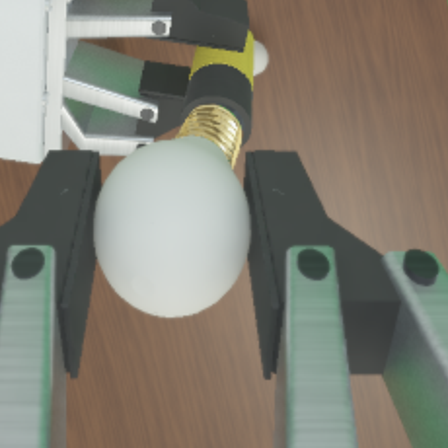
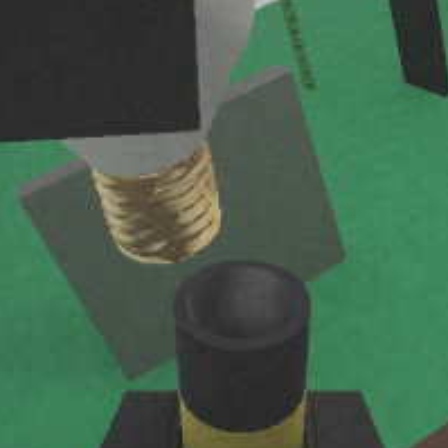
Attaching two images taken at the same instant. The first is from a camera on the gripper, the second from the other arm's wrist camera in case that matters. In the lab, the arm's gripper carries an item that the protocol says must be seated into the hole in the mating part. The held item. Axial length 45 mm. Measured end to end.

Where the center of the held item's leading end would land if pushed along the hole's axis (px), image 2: (174, 303)
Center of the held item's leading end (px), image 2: (168, 228)
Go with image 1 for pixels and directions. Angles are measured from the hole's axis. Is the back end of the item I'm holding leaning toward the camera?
Yes.
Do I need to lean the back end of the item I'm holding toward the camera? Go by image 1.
No.
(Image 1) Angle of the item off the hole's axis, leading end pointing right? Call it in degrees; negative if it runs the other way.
10
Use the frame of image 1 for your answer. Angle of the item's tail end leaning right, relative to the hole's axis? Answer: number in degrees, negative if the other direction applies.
-10
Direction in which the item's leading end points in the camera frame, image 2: [0.10, 0.79, 0.61]
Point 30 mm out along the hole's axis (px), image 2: (240, 92)
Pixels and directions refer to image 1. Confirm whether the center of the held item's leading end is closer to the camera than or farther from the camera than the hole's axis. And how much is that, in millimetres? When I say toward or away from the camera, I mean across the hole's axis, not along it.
Closer, 9 mm
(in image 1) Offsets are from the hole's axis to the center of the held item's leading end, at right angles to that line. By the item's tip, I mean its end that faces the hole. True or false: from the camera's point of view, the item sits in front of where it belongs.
True
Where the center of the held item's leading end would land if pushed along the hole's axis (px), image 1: (218, 96)
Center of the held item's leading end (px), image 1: (214, 129)
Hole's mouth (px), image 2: (242, 300)
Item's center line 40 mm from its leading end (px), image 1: (154, 262)
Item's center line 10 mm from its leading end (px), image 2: (152, 165)
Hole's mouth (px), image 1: (215, 125)
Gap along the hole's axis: 12 mm
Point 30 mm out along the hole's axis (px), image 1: (203, 221)
